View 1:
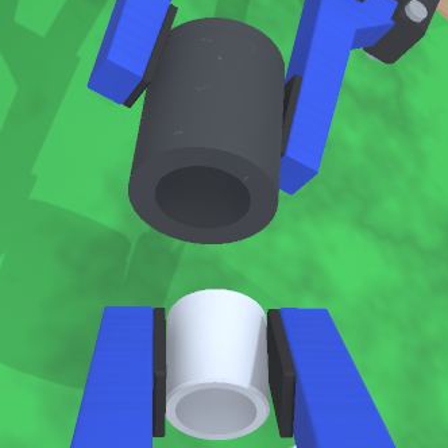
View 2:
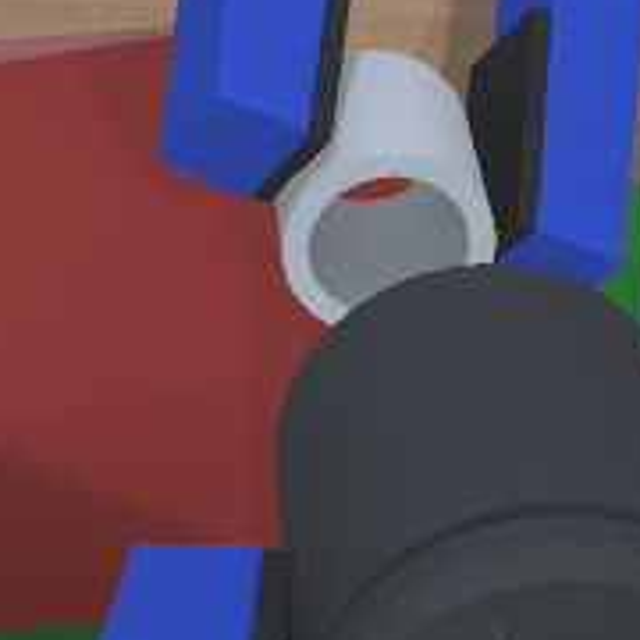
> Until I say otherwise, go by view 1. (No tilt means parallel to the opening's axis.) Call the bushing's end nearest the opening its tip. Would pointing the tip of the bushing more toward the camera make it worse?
No

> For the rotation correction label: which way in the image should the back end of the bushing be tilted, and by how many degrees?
Left, 4°

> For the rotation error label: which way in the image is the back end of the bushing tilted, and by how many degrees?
Right, 4°

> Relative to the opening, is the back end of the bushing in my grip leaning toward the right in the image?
Yes

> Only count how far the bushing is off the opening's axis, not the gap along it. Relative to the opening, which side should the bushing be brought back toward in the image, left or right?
Left

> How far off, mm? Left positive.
-4 mm

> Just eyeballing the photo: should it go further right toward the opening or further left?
It should go further left.

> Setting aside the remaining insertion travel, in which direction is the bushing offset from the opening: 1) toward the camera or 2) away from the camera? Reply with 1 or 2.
1

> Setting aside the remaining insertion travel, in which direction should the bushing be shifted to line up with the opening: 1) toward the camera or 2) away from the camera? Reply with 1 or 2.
2
